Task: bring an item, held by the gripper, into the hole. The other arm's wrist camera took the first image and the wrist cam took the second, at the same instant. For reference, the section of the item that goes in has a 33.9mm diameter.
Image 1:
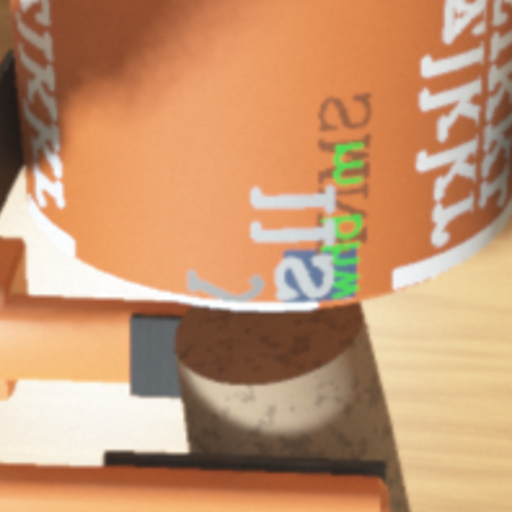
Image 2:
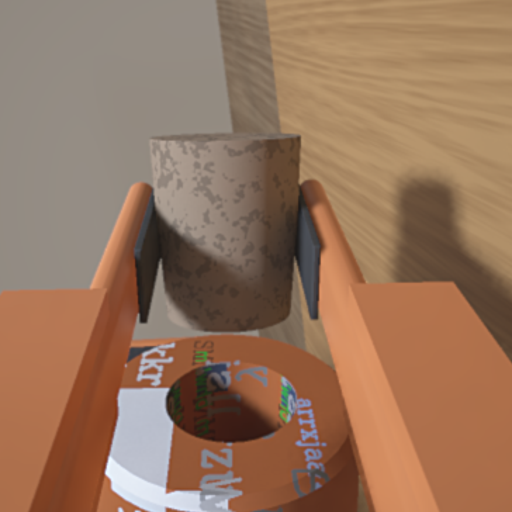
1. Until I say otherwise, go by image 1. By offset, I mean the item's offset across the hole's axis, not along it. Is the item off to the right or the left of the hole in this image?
The left

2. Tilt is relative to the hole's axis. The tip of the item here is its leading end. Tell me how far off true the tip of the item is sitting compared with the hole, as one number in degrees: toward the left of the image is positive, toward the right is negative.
9°
